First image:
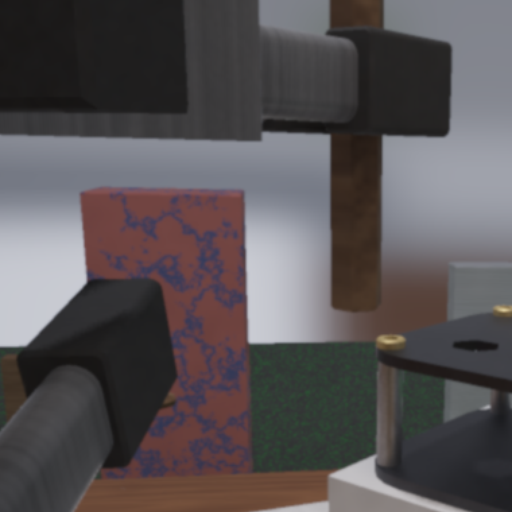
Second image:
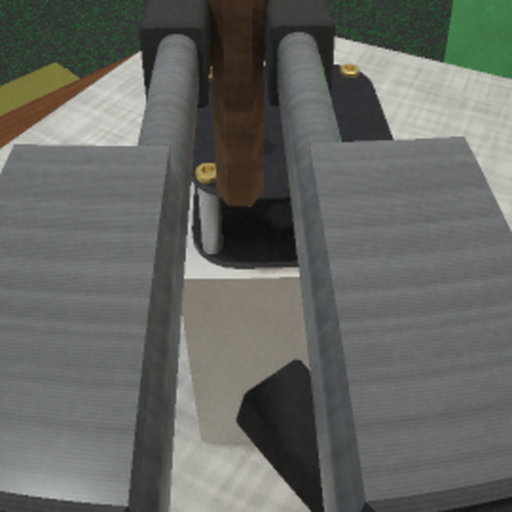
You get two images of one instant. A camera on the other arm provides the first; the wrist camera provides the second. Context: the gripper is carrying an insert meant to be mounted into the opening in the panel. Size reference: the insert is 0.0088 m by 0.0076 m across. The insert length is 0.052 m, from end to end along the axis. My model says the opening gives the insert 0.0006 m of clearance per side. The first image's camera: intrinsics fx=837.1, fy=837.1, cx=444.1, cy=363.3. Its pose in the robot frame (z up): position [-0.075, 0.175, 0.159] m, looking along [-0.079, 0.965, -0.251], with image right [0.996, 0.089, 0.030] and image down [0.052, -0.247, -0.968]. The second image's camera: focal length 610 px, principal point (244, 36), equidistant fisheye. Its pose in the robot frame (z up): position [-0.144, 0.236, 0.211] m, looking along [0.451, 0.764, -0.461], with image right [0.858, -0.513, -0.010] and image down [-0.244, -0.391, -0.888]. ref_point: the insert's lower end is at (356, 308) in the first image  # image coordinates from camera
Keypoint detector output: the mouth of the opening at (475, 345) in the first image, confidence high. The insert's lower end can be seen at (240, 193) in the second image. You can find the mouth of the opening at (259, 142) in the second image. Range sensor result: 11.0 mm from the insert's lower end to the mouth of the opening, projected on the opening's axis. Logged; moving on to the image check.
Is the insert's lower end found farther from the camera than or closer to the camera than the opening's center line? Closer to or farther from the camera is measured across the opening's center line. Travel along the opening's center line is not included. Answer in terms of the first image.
Closer
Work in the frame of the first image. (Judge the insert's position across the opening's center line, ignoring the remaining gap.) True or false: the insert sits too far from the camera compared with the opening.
False
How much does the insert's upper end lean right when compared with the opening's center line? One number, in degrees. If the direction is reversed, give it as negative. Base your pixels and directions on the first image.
0
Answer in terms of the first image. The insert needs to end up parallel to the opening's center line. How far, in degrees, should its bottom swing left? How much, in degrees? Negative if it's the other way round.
0
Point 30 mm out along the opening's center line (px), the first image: (481, 189)
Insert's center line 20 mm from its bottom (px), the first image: (356, 186)
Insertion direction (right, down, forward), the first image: [-0.03, 0.97, 0.25]
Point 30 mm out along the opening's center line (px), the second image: (259, 31)
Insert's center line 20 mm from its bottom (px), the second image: (238, 106)
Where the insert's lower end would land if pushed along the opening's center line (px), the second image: (241, 233)
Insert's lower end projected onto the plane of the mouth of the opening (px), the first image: (356, 371)
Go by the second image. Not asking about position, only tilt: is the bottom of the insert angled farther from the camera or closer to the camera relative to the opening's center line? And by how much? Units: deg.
0 degrees
